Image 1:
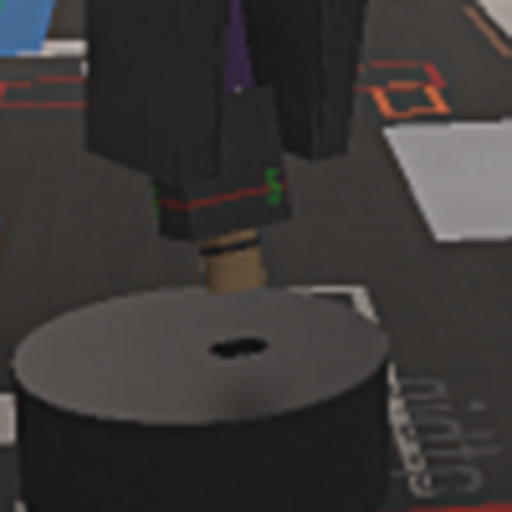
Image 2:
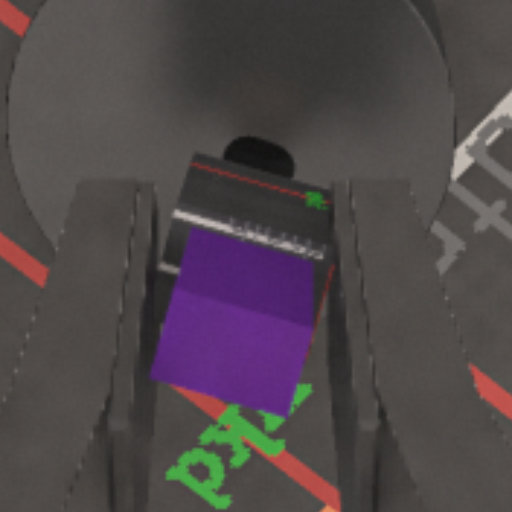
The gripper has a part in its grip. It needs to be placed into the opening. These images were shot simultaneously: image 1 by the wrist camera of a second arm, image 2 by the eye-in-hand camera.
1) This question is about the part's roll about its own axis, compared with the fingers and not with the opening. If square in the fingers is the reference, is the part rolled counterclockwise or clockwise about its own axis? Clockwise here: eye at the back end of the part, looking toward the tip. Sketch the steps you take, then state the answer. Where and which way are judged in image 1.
Across its tip, its midline runs from (211, 294) to (260, 282)
Square in the fingers, that would run from (215, 294) to (256, 282)
So it's rolled about 15° clockwise
=> Clockwise
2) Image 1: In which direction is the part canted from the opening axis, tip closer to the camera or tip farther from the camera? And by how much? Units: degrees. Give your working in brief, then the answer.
If it were straight, the part would be seen about 71° from end-on
It's seen about 80° from end-on
Its back end leans 80 - 71 = 9° farther from the camera, so its tip points closer to the camera
=> Closer, 9°
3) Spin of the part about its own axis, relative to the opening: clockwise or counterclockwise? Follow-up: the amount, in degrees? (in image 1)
Counterclockwise, 4°
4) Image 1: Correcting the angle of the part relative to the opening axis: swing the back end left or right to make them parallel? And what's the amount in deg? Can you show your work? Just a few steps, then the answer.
Tip at (236, 288)
10 mm back along its center line: (224, 217)
If it were straight, that would be at (233, 219)
The difference has a component of 8.5 px left
At about 7.27 px/mm, that's 8.5 / 7.27 = 1.2 mm
Its back end leans asin(1.2 / 10) = 7° that way, so its tip points right
=> Right, 7°
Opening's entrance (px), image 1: (238, 347)
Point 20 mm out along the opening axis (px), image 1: (232, 211)
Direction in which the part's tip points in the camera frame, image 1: [0.15, 0.98, 0.10]
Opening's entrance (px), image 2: (258, 164)
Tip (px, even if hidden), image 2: (253, 200)
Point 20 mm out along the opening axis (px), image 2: (246, 252)
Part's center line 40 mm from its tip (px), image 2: (233, 335)
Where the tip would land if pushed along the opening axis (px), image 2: (258, 164)
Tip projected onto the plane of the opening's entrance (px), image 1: (238, 347)
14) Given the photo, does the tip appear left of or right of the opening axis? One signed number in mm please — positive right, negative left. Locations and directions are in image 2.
0.0
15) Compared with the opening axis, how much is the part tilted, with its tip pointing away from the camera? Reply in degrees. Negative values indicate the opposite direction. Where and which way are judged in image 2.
12
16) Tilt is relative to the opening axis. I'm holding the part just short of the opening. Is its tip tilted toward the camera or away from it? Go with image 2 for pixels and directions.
Away from the camera.
